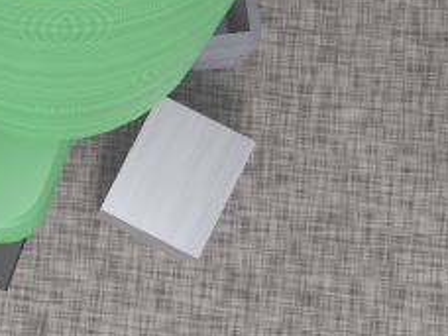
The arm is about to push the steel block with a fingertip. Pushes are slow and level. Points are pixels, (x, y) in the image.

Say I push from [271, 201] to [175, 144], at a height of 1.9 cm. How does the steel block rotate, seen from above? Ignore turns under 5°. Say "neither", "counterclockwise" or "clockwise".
counterclockwise
